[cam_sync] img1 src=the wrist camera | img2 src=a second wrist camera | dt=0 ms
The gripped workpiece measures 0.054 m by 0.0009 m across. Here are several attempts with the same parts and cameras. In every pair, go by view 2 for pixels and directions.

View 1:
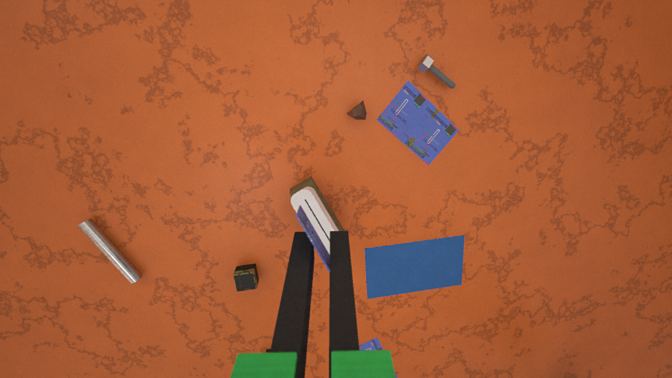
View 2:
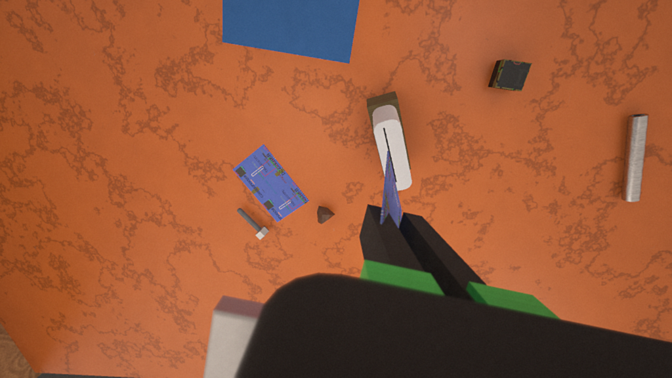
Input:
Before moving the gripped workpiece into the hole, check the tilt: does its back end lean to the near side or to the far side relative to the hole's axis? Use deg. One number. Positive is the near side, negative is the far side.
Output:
-1

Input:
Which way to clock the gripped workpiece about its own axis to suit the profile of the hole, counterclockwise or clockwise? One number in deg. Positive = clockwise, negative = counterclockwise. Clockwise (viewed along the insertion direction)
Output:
0

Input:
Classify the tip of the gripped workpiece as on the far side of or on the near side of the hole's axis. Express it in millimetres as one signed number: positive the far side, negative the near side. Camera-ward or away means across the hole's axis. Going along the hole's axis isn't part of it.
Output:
0.0

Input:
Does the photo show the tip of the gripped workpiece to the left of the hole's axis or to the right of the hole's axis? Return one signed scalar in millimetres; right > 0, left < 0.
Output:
+0.2
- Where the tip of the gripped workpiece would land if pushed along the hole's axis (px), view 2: (390, 156)
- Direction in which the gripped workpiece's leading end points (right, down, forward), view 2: [0.19, -0.59, 0.79]

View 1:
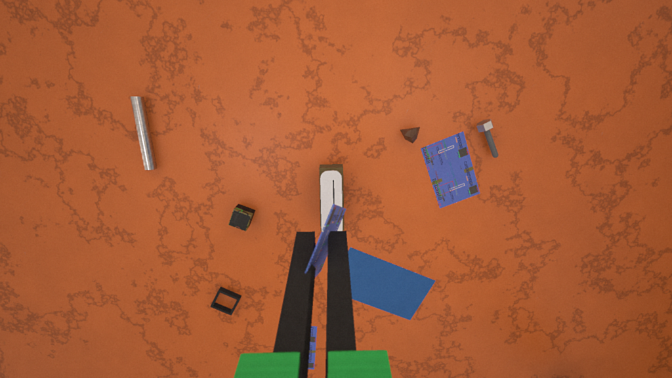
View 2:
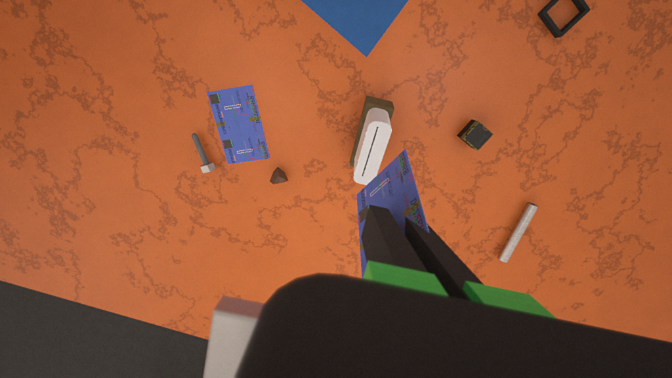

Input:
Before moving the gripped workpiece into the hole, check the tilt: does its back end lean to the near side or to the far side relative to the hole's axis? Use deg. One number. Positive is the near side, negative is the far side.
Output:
-11

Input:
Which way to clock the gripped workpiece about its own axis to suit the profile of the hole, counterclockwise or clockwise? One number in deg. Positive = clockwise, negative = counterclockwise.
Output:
-23

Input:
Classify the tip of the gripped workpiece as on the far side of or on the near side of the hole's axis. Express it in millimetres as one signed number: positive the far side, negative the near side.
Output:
-17.1

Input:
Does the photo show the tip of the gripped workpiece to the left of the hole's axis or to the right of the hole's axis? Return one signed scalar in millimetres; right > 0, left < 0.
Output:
+7.0
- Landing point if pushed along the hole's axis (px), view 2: (376, 135)
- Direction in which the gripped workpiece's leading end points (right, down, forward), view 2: [0.01, -0.71, 0.71]
